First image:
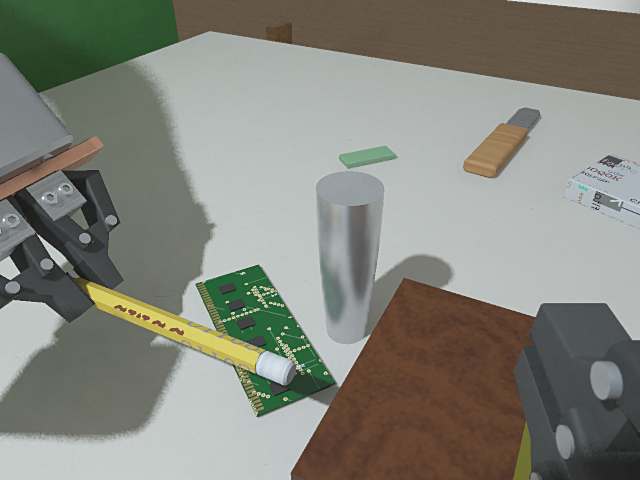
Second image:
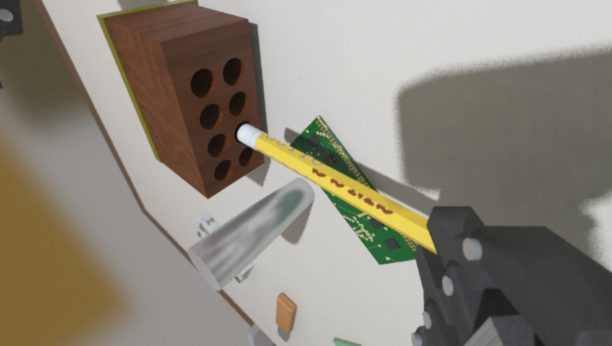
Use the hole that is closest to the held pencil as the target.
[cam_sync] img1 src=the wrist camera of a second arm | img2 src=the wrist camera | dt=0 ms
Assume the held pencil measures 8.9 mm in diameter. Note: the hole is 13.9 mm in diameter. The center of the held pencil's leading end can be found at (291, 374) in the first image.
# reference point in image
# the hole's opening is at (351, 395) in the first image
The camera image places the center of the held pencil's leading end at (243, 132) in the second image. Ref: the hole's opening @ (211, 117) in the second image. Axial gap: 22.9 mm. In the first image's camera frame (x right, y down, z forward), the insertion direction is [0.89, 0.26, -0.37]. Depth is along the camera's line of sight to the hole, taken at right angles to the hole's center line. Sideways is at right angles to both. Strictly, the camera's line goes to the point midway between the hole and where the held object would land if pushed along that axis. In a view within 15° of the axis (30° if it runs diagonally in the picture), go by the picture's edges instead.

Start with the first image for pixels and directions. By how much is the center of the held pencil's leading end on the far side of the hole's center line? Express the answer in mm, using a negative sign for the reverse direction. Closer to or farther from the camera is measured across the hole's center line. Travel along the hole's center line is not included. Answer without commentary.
1.2
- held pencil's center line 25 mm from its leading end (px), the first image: (232, 350)
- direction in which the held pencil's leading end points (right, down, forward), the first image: [0.89, 0.25, -0.37]
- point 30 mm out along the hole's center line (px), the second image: (251, 139)
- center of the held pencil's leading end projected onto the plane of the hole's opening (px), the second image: (214, 115)
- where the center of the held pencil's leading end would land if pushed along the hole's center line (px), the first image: (351, 398)
